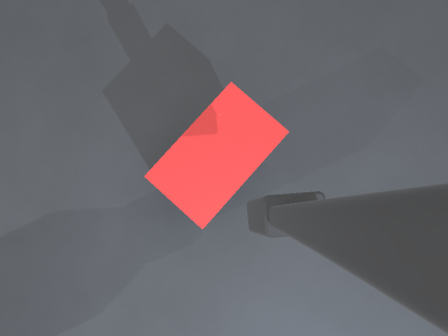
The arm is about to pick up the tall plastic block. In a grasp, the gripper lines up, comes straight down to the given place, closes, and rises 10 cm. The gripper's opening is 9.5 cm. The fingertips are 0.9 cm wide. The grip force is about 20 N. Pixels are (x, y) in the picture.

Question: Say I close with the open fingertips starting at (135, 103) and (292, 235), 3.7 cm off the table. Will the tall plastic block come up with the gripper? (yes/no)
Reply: yes
